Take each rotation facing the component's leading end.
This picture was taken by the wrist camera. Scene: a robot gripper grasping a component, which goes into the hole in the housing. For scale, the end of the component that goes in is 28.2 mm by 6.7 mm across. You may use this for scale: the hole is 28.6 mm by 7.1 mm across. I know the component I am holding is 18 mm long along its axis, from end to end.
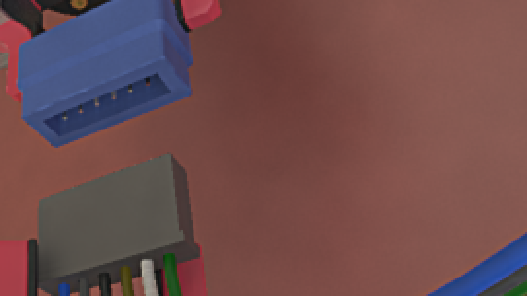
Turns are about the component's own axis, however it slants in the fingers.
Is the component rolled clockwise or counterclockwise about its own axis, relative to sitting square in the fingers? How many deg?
32° clockwise

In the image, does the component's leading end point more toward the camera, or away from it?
away

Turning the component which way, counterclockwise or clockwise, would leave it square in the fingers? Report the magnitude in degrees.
32° counterclockwise
